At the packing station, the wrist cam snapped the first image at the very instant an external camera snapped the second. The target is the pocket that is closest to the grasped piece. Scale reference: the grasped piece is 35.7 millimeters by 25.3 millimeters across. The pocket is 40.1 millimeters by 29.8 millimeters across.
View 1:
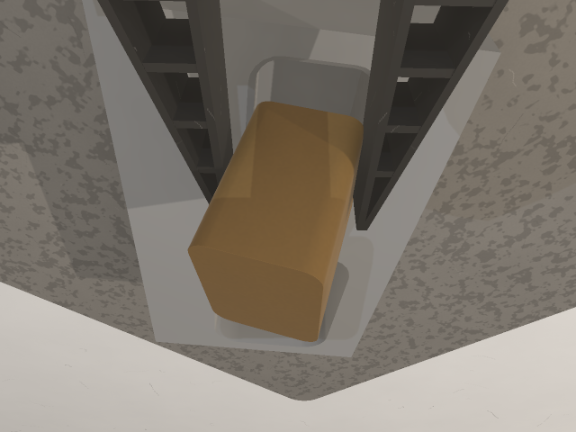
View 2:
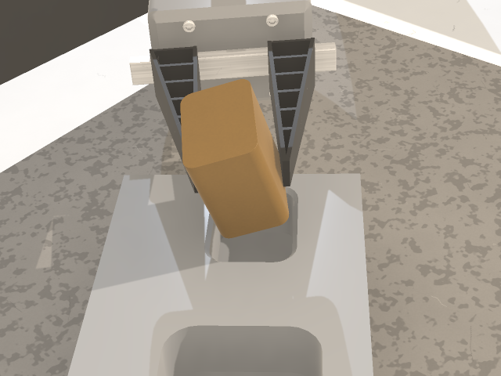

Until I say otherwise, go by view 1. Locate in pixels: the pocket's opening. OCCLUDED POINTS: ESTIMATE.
(306, 136)
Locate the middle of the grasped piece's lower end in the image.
(307, 162)
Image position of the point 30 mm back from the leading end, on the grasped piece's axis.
(271, 266)
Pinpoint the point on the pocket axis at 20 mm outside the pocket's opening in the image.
(306, 186)
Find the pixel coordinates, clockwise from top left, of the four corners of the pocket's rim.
(256, 59), (380, 74), (345, 195), (247, 184)
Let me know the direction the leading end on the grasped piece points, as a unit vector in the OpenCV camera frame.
[0.28, -0.80, 0.53]
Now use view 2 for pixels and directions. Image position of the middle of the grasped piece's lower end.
(251, 194)
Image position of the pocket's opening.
(252, 221)
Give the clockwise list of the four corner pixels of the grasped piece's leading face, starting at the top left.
(215, 167), (279, 149), (290, 222), (220, 241)
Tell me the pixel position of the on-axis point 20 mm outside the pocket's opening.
(249, 178)
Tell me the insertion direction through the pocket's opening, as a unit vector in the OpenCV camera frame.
[0.05, 0.79, 0.62]
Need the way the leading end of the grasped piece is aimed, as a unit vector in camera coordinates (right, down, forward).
[0.29, 0.63, 0.72]
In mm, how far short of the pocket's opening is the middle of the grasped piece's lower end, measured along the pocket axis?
12 mm
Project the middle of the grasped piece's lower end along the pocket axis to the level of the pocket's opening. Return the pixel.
(252, 220)
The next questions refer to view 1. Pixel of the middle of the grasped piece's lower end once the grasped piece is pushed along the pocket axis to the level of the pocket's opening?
(307, 133)
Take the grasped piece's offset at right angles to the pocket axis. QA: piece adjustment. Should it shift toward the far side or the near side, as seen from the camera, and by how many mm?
Far side, 1 mm
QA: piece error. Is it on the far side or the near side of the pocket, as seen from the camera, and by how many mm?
Near side, 1 mm
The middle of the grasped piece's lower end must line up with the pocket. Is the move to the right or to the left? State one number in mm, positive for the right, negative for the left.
0
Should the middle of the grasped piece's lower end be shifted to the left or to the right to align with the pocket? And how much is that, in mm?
0 mm
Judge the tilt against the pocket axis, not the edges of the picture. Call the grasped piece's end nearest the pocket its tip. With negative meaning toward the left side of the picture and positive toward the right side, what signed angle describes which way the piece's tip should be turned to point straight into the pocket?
-15°
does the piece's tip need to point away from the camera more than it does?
yes
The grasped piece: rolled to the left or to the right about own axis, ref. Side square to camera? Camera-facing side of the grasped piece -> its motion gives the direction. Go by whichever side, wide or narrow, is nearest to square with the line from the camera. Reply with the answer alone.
Left
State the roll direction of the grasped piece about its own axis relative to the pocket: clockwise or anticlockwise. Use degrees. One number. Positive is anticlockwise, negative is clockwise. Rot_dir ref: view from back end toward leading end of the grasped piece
+6
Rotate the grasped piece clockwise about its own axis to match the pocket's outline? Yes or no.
Yes
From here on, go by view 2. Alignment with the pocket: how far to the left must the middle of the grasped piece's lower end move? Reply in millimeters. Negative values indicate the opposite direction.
0
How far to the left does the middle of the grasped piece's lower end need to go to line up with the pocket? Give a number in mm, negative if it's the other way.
0
